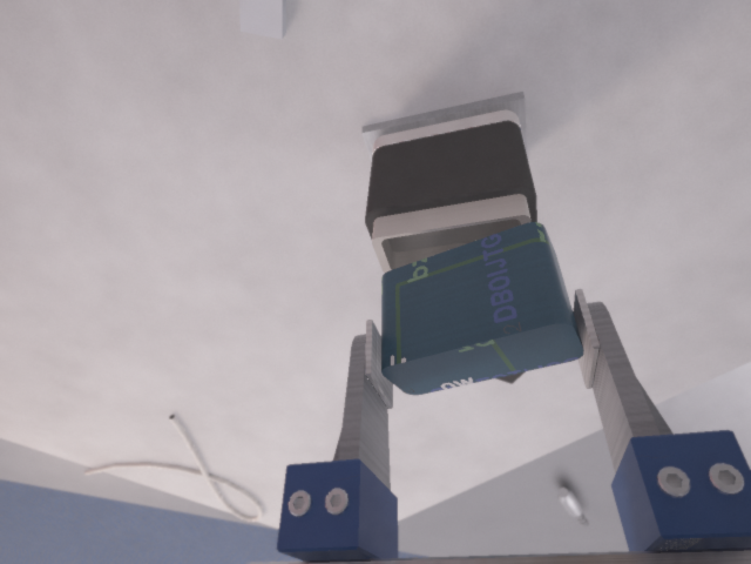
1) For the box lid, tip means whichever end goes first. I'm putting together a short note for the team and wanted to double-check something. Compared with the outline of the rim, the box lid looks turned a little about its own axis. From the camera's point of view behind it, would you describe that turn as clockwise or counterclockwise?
Counterclockwise
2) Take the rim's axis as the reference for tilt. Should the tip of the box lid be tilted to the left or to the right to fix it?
The tip should be tilted to the right.
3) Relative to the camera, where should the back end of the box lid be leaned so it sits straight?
Toward the camera
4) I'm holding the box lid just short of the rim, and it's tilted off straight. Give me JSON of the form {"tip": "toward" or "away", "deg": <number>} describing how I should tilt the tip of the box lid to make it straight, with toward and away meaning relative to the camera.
{"tip": "away", "deg": 4}
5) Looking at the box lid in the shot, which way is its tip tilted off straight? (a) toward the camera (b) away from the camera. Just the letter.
a
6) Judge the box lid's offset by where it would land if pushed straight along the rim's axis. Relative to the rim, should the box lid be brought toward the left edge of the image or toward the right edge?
It should be brought toward the left edge.
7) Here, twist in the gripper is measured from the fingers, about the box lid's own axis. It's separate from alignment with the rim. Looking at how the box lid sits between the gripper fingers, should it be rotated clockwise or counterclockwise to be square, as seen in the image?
Clockwise
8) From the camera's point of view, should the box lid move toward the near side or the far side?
Toward the near side.
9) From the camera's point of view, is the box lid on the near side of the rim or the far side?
The far side.
